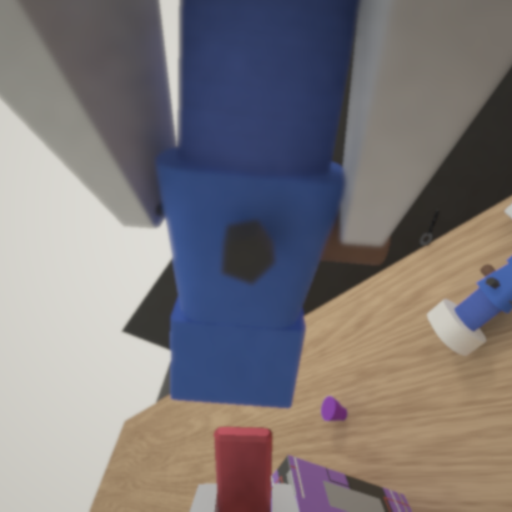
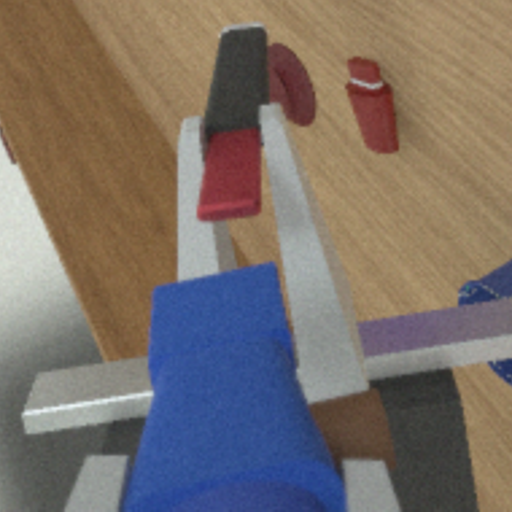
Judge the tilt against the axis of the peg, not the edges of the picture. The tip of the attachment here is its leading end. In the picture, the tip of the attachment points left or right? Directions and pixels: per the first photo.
left

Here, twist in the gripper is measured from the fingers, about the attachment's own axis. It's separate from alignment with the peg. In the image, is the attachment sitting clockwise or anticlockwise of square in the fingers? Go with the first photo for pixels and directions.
anticlockwise

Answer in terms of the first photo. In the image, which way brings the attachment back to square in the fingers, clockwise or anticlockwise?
clockwise

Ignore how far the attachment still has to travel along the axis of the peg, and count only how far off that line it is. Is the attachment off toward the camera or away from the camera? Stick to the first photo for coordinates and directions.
toward the camera

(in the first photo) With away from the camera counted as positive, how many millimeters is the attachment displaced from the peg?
-5 mm

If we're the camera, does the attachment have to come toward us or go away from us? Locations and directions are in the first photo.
away from us

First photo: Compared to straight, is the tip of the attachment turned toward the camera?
No

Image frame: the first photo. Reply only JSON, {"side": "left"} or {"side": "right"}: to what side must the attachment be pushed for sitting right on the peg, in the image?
{"side": "right"}

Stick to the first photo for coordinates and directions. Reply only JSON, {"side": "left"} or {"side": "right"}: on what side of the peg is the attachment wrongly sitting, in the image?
{"side": "left"}
